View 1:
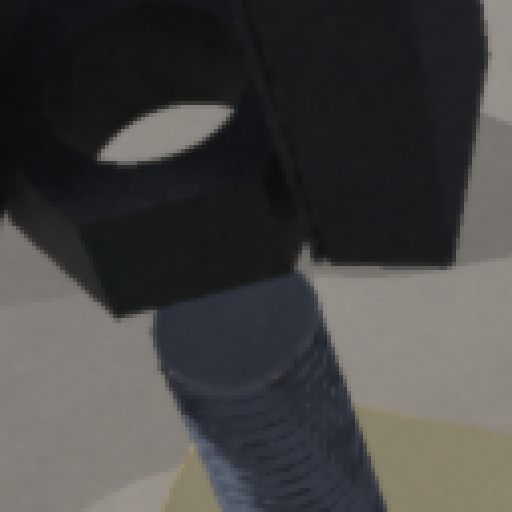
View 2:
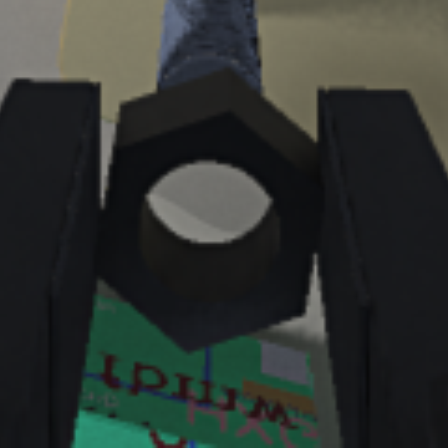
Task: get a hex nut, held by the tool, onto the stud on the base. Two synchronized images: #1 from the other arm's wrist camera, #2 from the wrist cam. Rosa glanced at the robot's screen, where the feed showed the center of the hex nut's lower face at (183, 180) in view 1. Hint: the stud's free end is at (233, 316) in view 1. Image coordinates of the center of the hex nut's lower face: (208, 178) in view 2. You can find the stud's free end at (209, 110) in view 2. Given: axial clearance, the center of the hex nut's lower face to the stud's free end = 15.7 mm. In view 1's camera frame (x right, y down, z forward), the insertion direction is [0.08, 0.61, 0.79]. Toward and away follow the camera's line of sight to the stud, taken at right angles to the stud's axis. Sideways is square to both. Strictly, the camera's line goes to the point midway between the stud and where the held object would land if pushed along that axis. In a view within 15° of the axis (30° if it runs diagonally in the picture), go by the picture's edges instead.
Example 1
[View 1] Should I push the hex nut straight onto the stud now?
Yes. It's lined up and straight, so guide it straight on.
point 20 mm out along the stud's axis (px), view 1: (167, 140)
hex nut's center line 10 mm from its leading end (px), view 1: (146, 82)
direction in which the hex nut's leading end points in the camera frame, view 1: [0.08, 0.61, 0.79]
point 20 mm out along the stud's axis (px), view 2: (208, 200)
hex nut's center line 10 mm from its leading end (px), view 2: (208, 231)
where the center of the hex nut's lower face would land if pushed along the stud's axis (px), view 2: (209, 109)
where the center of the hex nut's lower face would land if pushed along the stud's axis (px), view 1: (233, 316)
